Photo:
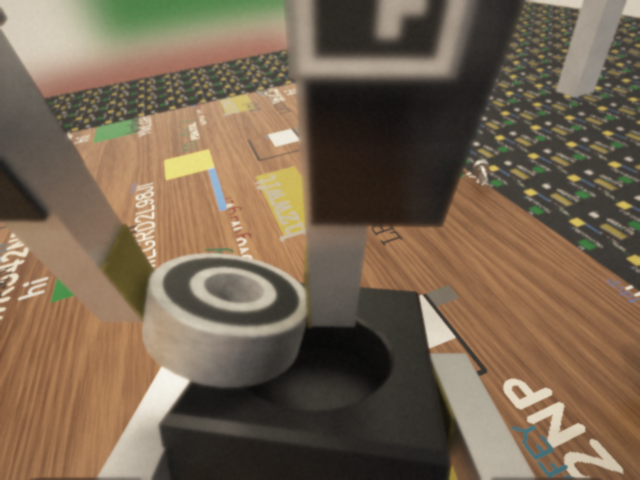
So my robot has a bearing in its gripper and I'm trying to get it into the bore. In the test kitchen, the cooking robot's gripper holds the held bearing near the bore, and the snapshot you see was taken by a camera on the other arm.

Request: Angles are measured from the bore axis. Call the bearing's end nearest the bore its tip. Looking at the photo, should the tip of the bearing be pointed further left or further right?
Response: It should be pointed further right.

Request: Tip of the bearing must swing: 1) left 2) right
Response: 2

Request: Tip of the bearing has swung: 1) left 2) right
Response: 1

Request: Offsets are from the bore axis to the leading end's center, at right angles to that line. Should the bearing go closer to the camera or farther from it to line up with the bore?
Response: Closer

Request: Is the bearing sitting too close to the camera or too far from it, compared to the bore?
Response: Too far

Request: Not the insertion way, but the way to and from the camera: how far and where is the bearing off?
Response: 3.8 mm too far from the camera

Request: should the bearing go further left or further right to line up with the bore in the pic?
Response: further right

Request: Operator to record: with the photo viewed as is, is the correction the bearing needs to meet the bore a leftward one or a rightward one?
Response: Rightward
